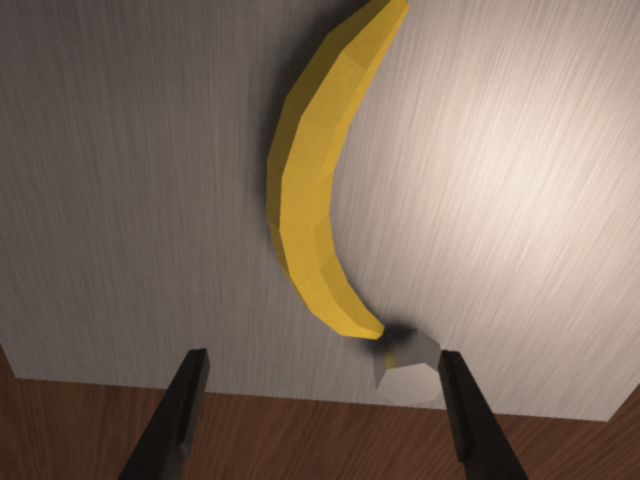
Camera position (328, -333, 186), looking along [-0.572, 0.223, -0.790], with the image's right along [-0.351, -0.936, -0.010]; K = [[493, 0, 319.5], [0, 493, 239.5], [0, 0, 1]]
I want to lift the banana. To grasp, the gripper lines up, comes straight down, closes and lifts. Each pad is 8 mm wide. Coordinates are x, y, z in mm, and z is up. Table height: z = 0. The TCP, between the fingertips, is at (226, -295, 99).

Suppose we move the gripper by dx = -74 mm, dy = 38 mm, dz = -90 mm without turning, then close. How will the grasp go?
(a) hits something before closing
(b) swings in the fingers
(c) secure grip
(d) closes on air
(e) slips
a
